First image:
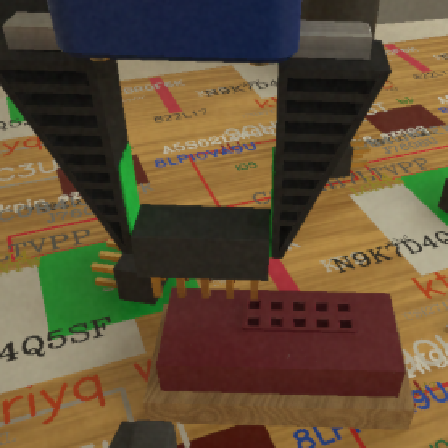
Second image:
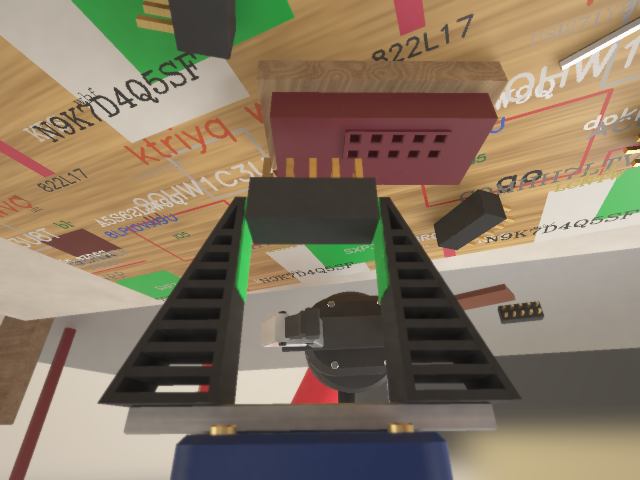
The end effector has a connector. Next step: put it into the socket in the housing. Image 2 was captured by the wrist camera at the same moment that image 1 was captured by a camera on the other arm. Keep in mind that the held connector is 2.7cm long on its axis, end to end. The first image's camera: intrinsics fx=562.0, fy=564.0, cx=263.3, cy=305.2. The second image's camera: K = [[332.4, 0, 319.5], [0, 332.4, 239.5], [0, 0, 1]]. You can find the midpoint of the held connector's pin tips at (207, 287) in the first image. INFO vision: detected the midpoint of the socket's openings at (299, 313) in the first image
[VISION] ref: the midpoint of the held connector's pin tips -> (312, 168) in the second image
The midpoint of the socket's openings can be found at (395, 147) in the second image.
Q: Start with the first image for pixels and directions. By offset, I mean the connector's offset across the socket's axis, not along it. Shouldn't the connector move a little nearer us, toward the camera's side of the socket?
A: Yes
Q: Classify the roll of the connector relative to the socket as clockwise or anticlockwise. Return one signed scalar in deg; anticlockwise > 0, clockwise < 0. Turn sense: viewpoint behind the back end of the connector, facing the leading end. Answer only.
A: 0
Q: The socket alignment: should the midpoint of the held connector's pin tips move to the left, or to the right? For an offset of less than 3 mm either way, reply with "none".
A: Right
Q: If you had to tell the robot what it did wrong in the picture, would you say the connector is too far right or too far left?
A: I'd say it's too far left.
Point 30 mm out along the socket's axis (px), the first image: (304, 246)
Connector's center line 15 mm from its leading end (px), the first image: (204, 253)
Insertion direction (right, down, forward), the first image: [-0.02, 0.71, 0.70]
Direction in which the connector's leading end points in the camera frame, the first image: [-0.02, 0.71, 0.70]
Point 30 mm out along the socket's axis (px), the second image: (406, 212)
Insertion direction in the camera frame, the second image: [-0.01, -0.87, 0.49]
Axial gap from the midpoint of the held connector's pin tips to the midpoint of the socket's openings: 10.7 mm
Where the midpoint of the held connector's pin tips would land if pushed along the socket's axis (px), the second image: (312, 146)
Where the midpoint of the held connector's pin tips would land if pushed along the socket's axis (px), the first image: (208, 310)
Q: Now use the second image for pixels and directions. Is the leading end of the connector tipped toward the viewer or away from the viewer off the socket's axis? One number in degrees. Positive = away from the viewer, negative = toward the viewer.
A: 0
